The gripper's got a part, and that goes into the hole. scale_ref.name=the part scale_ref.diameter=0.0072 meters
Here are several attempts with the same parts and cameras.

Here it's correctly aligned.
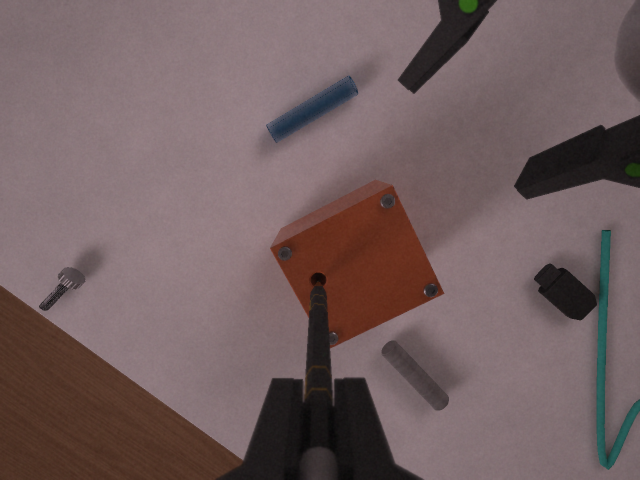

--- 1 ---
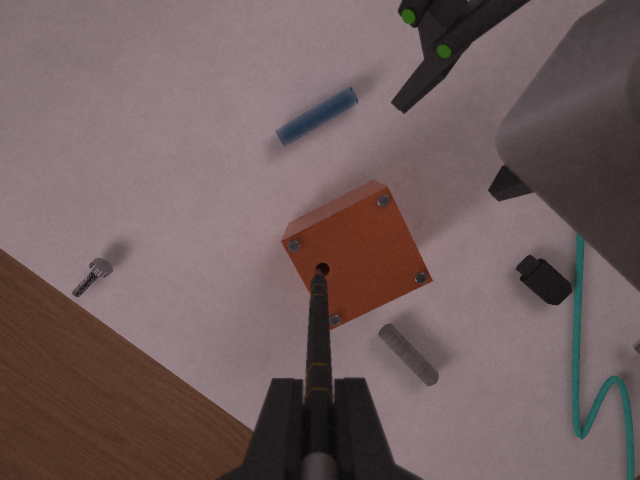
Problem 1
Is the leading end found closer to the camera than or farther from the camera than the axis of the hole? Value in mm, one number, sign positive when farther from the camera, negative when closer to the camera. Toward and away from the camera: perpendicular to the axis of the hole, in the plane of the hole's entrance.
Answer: -9

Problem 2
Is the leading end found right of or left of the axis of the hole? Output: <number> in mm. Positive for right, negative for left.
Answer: -2

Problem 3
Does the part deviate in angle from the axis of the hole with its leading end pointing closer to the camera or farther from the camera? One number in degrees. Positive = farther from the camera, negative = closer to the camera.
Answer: -2.3
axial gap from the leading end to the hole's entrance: 29 mm

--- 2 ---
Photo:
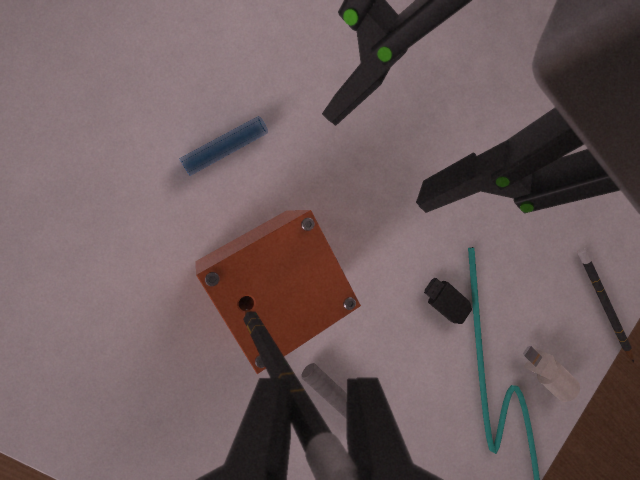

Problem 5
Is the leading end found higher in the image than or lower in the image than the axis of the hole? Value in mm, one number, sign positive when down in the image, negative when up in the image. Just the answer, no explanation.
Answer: 1

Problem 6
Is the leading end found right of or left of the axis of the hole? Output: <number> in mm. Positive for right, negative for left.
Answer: -1

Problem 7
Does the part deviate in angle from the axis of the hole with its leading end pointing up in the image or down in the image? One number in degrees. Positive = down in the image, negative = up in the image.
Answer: 0.0

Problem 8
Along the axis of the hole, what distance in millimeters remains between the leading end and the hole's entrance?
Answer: Can't tell exactly from nearly end-on: roughly 0 to 17 mm. A look from the side would help.

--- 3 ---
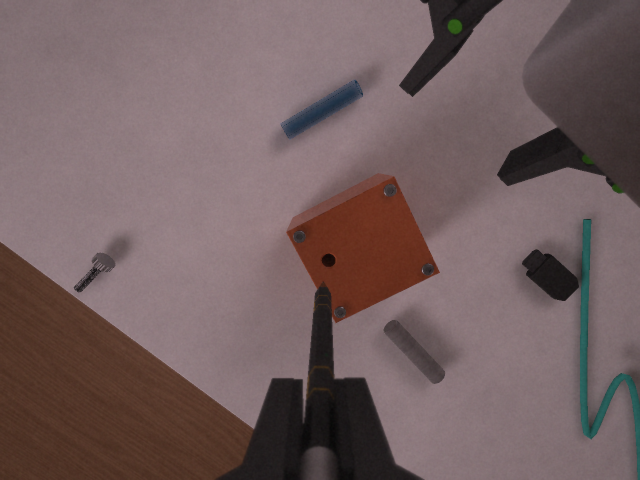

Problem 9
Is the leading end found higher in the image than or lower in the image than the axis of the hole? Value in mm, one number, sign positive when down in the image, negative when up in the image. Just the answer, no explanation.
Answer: 4

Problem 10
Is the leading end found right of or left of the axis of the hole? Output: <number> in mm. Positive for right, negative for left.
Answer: -3

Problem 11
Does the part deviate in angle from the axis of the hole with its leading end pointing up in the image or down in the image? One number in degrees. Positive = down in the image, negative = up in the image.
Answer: 0.3

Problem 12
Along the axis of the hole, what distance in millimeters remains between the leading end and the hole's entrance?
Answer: Can't tell exactly from nearly end-on: roughly 14 to 36 mm. A look from the side would help.

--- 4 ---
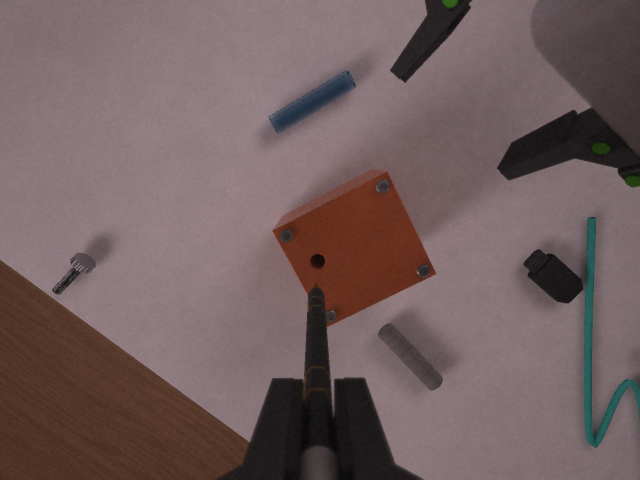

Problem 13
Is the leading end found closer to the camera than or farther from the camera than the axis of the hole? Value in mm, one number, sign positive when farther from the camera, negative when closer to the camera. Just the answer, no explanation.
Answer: 7

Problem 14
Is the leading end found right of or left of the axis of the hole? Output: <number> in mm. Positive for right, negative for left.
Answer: -1

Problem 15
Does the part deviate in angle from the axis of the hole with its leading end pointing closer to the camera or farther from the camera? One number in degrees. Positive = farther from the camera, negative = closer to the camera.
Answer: 0.7

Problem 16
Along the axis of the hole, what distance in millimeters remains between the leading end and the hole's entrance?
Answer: Can't tell exactly from nearly end-on: roughly 2 to 23 mm. A look from the side would help.

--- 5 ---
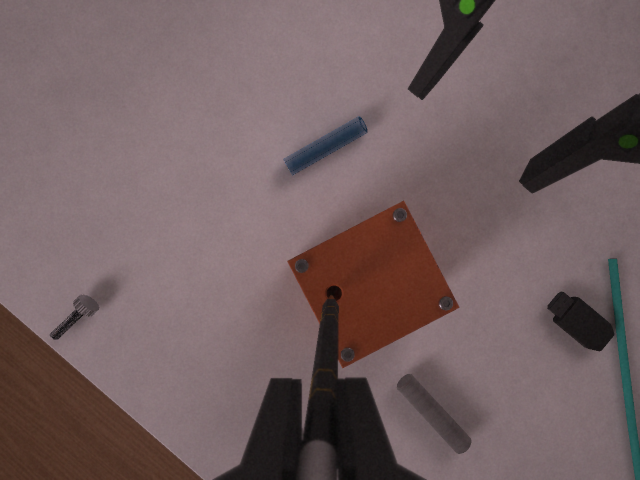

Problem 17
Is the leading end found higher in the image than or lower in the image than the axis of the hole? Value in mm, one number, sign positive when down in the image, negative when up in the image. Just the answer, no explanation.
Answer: 1

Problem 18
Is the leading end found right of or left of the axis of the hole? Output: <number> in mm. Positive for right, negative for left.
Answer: -1

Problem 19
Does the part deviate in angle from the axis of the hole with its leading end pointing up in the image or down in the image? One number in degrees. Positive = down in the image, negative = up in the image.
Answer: -7.8

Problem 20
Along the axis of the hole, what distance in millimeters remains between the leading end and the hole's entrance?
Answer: Can't tell exactly from nearly end-on: roughly 0 to 11 mm. A look from the side would help.

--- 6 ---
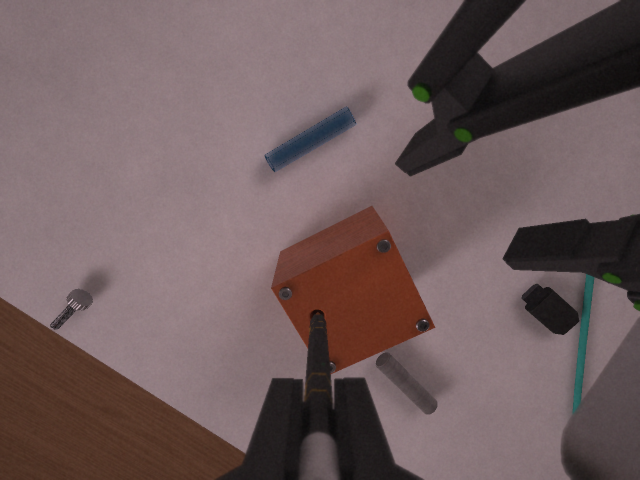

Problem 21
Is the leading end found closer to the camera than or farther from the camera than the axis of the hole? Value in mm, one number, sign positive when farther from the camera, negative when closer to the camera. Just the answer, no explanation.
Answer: -7

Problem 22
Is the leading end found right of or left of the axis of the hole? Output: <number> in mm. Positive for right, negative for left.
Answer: 0

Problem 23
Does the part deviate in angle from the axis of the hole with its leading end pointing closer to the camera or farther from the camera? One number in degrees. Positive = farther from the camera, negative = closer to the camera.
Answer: 15.2
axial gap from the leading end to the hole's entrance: 9 mm

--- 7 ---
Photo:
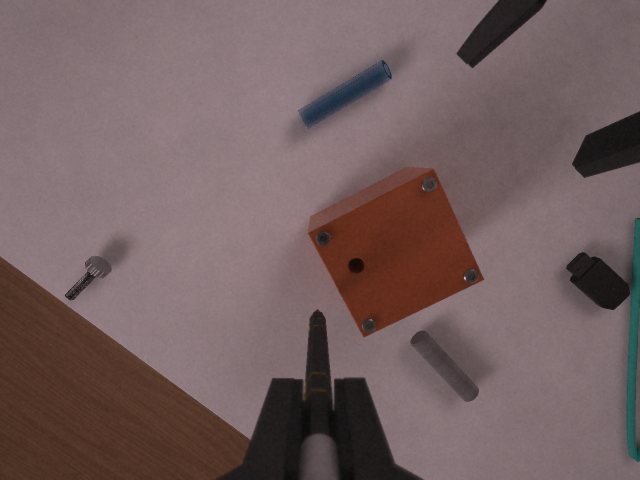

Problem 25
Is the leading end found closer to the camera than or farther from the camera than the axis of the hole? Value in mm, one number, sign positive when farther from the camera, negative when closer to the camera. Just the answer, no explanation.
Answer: 19

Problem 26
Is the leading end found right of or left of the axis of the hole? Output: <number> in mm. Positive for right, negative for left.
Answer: -22

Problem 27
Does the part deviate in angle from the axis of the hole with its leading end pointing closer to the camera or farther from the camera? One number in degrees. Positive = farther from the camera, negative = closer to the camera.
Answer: 8.1
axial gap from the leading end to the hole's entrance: 0 mm
